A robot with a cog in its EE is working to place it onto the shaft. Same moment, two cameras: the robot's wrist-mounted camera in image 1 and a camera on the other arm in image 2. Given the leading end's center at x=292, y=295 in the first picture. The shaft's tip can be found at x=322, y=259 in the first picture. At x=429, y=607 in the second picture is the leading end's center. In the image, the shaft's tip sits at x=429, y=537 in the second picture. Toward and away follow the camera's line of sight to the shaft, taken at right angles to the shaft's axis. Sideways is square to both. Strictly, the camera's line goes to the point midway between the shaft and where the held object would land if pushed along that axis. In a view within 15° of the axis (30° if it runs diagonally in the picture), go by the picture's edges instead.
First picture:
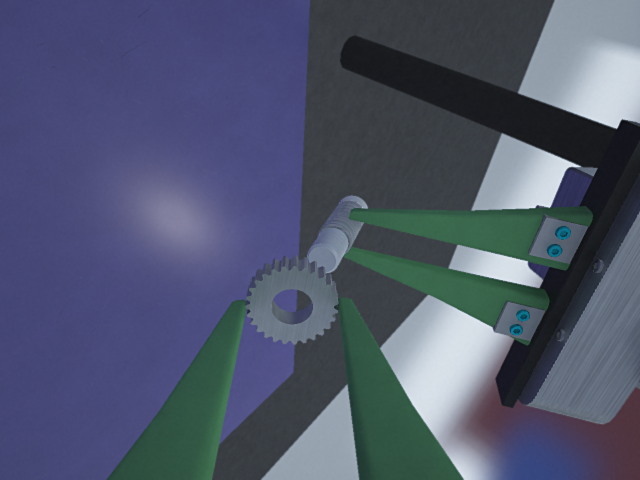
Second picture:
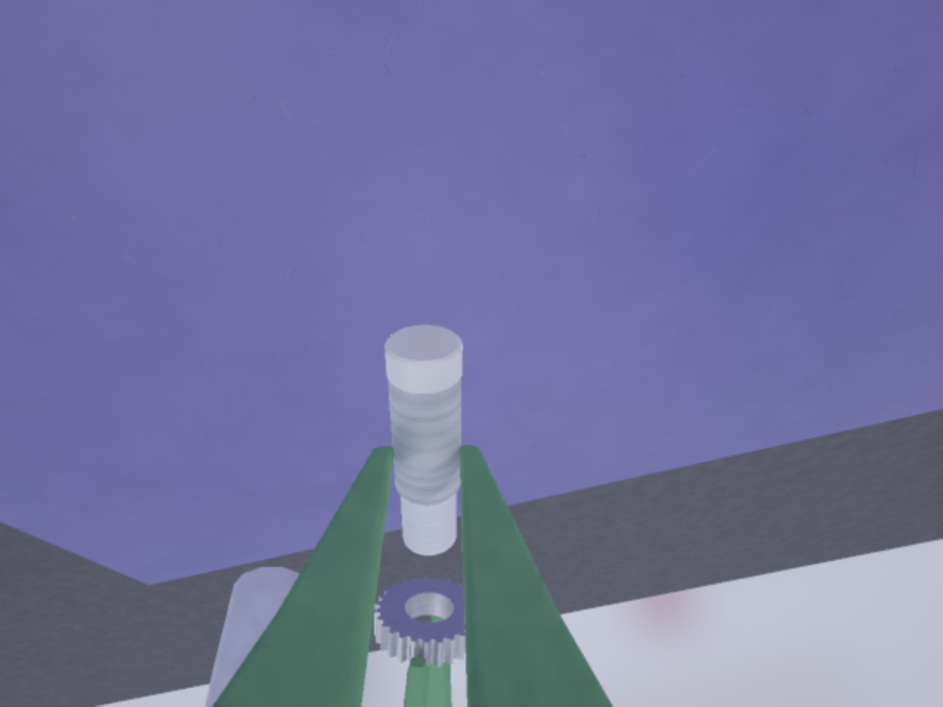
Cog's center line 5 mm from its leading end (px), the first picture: x=292, y=303
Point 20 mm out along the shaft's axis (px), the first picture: x=306, y=285
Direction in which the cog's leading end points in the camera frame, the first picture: [-0.03, -0.42, 0.91]
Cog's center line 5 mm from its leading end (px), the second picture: x=428, y=623
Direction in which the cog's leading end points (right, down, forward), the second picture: [0.06, -0.97, -0.22]
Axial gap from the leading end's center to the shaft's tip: 28.9 mm
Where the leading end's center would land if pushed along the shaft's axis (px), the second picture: x=426, y=531
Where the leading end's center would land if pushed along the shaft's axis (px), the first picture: x=317, y=256
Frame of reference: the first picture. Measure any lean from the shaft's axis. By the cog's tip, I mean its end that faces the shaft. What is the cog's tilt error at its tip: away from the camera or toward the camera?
The tip is off by 9° away from the camera.
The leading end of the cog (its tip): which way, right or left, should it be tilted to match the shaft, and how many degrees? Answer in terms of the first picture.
Right, 16°
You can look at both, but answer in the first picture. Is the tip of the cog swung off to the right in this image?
No.
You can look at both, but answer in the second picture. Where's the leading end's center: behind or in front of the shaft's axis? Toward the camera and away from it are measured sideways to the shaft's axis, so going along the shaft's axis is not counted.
Behind
